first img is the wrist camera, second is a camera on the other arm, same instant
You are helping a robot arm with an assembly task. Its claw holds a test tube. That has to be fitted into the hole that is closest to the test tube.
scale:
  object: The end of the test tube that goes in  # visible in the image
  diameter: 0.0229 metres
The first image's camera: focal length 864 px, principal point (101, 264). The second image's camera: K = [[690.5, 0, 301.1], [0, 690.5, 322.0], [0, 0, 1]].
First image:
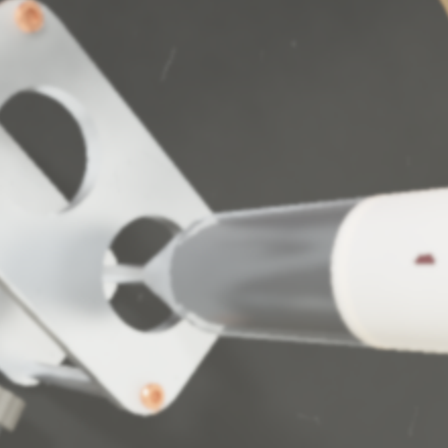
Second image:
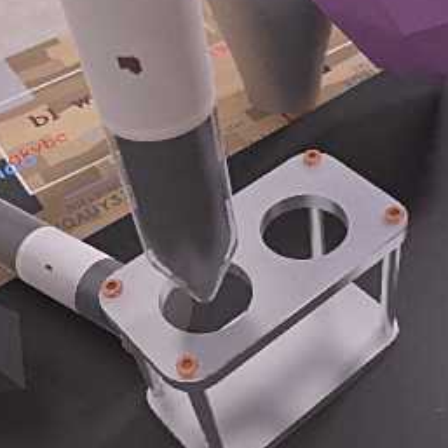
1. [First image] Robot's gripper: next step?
It's lined up and straight, so slide it straight in.
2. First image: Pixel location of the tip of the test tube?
(154, 275)
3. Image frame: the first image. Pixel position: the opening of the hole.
(153, 274)
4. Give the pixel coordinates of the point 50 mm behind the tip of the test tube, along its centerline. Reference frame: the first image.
(335, 272)
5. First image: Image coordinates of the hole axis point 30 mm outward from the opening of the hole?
(250, 275)
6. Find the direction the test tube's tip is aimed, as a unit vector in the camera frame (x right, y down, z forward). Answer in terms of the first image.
[-0.53, 0.02, 0.85]
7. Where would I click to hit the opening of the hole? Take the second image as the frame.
(205, 294)
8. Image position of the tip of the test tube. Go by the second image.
(204, 294)
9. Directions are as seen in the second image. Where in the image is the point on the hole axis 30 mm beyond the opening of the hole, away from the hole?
(183, 213)
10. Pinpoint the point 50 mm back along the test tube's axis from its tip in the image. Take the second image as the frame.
(167, 143)
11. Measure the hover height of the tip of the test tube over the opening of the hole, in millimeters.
0.2 mm
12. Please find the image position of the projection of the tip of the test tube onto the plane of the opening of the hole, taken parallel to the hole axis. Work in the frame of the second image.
(204, 294)
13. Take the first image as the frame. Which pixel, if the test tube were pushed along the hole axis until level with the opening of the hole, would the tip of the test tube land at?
(153, 275)
